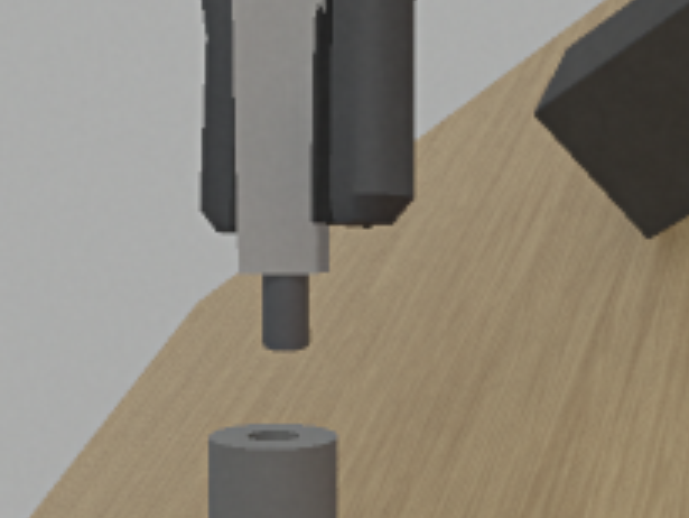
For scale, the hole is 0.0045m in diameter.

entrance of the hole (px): [273, 435]
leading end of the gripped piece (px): [286, 345]
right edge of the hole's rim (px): [299, 435]
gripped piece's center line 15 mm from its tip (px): [282, 172]
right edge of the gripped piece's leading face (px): [310, 344]
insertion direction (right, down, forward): [0.00, 0.99, -0.12]
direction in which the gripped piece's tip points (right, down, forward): [0.02, 1.00, 0.03]
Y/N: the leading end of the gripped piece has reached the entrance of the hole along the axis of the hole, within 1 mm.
no
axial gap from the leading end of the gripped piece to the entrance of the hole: 7.4 mm
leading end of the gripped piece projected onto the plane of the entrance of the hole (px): [286, 433]
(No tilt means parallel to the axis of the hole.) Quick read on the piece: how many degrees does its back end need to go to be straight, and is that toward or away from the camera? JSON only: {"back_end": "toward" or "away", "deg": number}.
{"back_end": "away", "deg": 8}
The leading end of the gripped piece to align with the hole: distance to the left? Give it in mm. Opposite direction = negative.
1.1
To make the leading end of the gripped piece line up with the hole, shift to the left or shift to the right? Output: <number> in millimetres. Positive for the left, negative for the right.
1.1
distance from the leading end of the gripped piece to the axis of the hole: 1.4 mm
